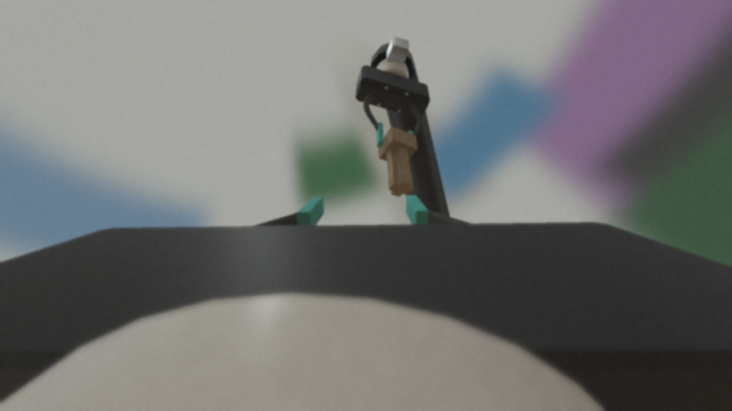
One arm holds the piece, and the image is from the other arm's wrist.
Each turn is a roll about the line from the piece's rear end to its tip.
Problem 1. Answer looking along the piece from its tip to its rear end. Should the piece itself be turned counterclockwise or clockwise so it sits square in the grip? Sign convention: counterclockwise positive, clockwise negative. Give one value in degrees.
+7.5
